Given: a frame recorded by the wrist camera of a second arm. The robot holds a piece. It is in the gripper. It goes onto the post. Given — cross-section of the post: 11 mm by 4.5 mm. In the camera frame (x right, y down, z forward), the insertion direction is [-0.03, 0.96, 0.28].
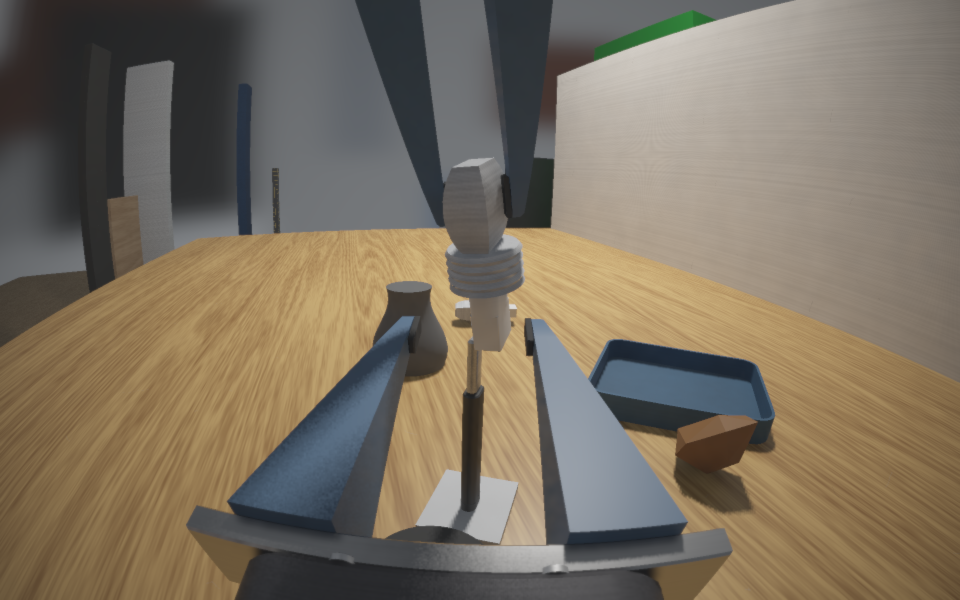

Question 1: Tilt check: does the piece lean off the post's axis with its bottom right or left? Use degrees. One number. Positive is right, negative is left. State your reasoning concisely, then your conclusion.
Bottom at x=493, y=339
50 mm back along its center line: x=479, y=211
If it were straight, that would be at x=499, y=207
The difference has a component of 19.7 px left
At about 2.88 px/mm, that's 19.7 / 2.88 = 6.8 mm
Its back end leans asin(6.8 / 50) = 8° that way, so its bottom points right
Final answer: 8

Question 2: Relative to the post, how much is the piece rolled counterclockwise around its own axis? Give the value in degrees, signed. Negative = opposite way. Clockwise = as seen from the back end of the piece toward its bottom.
-3

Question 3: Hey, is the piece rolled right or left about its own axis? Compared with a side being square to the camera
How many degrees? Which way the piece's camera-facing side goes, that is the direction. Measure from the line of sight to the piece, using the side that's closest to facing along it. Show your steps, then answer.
Across its bottom, its midline runs from x=480, y=338 to x=506, y=340
Square to the camera, that would run from x=480, y=341 to x=507, y=338
So it's rolled about 19° left
Final answer: Left, 19°

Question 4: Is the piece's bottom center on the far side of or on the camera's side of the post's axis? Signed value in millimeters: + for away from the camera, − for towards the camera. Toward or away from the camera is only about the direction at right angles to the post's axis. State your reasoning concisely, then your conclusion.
Bottom at x=493, y=339, post at x=475, y=336
Gap along the axis ≈ 3.1 mm
Pushed straight on, it lands at x=493, y=347
Its miss has a component of 9.9 px towards the camera
Scale that way ≈ 0.92 px/mm
Offset = 9.9 / 0.92 = 10.8 mm
Final answer: -10.8

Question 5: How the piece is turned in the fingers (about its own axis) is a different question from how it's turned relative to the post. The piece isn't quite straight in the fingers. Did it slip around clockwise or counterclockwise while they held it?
It slipped around clockwise, 23 degrees.

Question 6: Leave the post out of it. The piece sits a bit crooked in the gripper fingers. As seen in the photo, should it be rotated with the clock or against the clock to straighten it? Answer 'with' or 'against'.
against

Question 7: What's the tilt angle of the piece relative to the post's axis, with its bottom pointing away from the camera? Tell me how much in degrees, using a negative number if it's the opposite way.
9
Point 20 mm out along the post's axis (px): x=476, y=289
